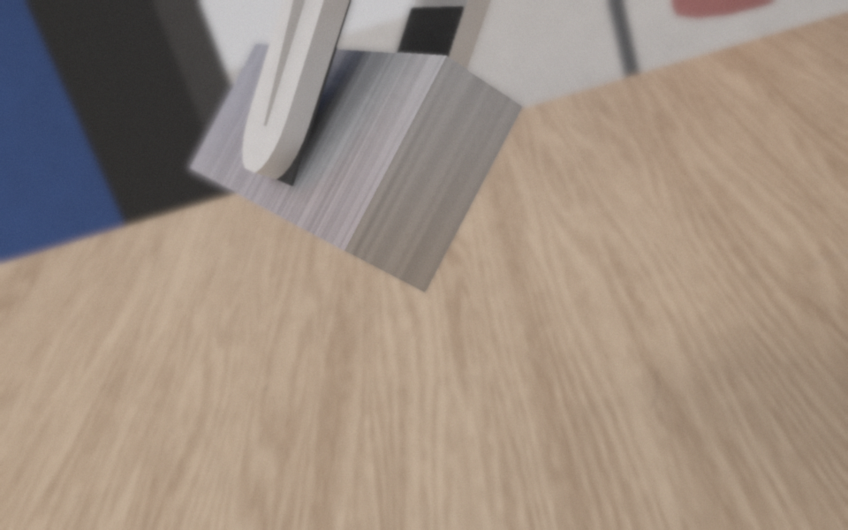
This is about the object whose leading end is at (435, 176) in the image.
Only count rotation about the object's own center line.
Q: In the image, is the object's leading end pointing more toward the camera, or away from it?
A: toward
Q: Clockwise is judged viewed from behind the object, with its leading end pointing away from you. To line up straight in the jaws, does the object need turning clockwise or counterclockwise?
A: clockwise
